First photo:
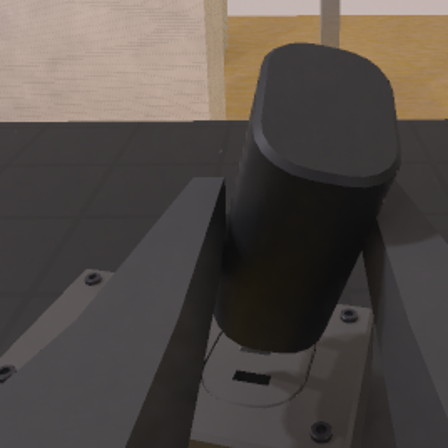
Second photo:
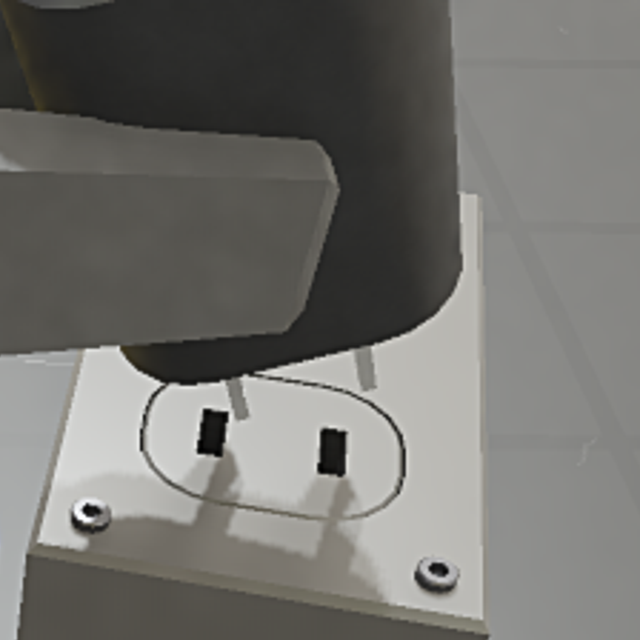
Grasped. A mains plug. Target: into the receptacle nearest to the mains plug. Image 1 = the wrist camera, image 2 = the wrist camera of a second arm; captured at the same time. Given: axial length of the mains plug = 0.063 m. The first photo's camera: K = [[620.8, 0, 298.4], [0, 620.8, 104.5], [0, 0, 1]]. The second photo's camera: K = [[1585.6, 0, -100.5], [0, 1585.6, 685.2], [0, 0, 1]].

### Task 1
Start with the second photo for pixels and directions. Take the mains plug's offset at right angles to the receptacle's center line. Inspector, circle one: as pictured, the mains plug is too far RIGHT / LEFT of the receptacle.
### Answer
Right

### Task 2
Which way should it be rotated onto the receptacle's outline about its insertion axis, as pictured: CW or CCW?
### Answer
CW

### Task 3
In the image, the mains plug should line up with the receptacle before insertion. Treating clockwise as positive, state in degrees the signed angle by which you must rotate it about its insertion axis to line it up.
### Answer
+13.2°

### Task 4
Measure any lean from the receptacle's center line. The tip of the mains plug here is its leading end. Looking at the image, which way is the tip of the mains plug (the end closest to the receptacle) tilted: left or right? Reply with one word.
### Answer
right

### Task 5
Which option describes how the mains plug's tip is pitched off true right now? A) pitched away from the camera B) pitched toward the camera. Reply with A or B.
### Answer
A

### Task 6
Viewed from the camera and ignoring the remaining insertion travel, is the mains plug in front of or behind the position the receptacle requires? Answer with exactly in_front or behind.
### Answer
behind
